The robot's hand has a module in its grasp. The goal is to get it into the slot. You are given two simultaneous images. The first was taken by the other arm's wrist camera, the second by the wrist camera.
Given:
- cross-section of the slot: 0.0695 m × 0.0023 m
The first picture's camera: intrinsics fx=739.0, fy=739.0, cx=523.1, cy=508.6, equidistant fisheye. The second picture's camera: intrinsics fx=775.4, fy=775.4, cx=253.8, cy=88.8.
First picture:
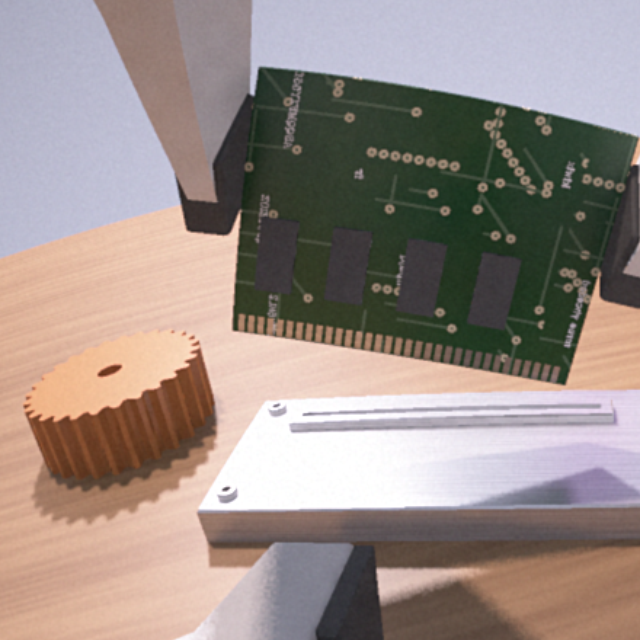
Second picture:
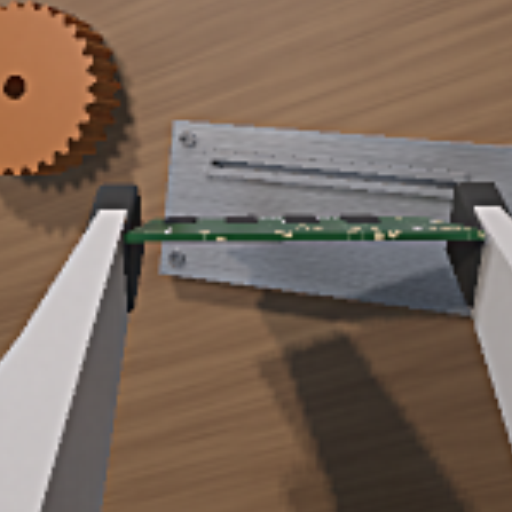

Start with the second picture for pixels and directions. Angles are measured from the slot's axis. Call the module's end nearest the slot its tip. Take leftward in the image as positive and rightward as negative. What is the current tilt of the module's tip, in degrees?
16°
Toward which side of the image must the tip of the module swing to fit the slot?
Right
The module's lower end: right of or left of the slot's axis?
Left
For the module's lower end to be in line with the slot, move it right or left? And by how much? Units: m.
Right, 0.0073 m
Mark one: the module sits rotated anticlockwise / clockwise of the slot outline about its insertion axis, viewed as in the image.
anticlockwise
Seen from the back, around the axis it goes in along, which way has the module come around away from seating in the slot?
Counterclockwise
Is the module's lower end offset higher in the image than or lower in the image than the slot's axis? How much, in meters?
Lower, 0.0117 m
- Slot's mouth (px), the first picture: (446, 408)
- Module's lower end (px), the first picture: (398, 354)
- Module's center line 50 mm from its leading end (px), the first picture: (447, 106)
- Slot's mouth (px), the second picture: (329, 173)
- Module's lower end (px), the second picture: (288, 220)
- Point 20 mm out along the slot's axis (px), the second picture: (316, 174)
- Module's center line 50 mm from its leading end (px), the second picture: (305, 235)
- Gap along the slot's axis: 0.0196 m
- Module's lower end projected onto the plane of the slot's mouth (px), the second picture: (303, 215)
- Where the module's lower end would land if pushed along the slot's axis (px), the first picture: (410, 438)
